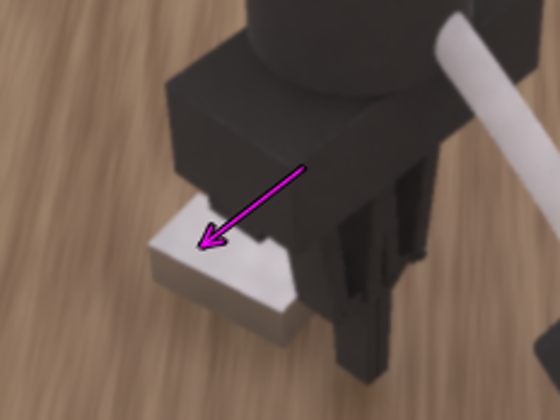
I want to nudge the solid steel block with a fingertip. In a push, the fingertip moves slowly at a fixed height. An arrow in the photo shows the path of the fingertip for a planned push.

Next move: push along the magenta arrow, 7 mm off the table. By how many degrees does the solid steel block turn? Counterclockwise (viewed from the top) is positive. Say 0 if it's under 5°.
25
